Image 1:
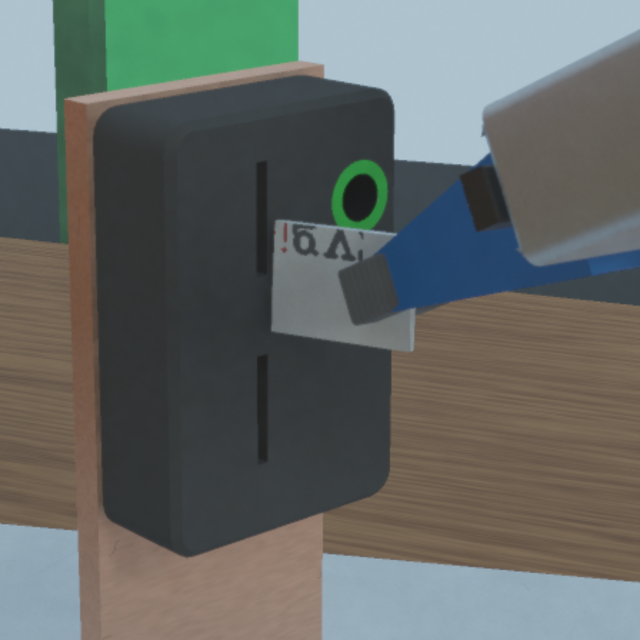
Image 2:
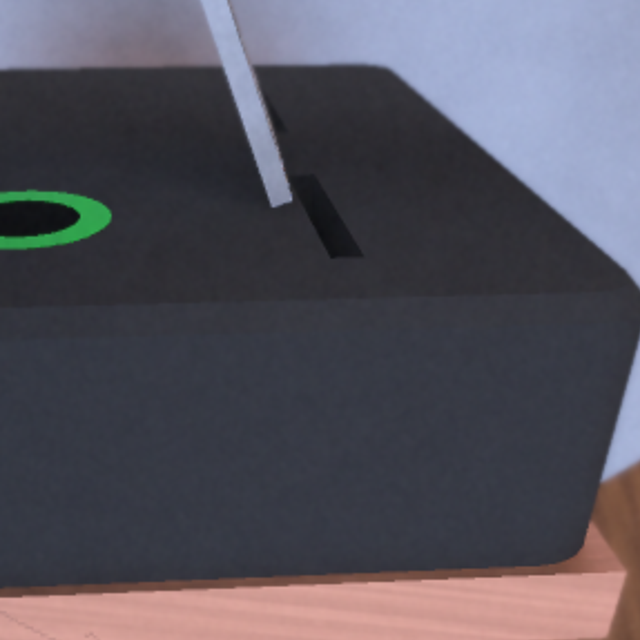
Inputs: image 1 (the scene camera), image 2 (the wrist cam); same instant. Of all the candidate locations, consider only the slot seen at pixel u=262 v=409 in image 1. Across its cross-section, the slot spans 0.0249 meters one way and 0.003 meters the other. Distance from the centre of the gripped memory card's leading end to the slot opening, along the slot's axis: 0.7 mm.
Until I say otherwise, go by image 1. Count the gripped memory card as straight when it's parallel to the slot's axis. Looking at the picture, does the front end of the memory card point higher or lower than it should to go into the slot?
lower
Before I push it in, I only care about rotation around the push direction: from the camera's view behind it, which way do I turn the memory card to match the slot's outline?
Counterclockwise
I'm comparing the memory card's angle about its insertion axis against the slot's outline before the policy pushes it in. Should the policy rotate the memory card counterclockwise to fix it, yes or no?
Yes.
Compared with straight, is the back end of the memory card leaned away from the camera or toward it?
Away from the camera
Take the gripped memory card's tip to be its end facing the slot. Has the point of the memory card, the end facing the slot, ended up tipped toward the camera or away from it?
Toward the camera
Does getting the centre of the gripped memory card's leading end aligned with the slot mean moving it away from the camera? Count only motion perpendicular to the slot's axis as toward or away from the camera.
yes
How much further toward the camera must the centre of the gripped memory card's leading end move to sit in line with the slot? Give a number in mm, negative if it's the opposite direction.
-10.3
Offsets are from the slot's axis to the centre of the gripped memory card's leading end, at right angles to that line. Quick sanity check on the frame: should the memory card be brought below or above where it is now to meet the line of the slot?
Below
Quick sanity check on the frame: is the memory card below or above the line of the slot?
Above
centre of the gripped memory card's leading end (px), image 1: (274, 275)
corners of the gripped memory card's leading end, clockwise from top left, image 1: (274, 221), (278, 219), (275, 329), (270, 331)
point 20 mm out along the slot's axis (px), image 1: (326, 434)
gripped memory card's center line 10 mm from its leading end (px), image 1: (317, 281)
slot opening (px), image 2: (262, 108)
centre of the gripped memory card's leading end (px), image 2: (273, 167)
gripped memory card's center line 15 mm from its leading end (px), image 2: (225, 23)
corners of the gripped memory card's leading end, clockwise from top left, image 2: (256, 139), (273, 132), (293, 201), (272, 209)
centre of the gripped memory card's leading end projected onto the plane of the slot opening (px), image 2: (273, 174)
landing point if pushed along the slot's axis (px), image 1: (272, 274)
